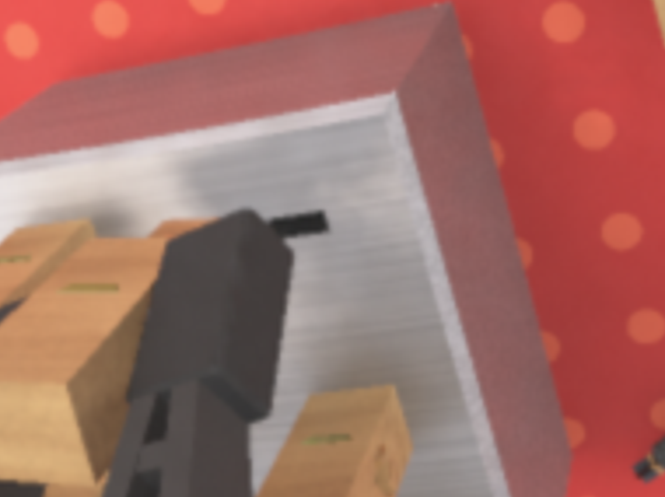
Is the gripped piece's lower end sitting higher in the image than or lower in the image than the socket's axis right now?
higher
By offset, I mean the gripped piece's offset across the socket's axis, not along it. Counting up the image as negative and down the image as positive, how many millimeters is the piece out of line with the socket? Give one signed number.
-6.3 mm
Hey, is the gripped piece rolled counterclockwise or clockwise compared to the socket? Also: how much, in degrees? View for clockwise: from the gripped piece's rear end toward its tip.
clockwise, 5.7°
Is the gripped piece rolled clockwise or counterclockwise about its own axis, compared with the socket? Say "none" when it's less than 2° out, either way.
clockwise
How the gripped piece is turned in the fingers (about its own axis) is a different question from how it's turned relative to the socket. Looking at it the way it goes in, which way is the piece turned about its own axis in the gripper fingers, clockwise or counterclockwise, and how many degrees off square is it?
20.0° clockwise
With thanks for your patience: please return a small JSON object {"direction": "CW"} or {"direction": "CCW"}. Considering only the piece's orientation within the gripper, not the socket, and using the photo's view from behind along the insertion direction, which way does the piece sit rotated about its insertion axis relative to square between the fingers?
{"direction": "CW"}
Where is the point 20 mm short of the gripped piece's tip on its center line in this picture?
(120, 316)
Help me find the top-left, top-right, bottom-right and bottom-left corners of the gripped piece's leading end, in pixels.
(164, 219), (223, 216), (227, 237), (169, 240)
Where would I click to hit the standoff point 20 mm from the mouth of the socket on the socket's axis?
(245, 304)
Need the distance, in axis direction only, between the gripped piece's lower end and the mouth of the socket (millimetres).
16.5 mm
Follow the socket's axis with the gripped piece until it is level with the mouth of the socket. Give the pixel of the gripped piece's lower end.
(244, 170)
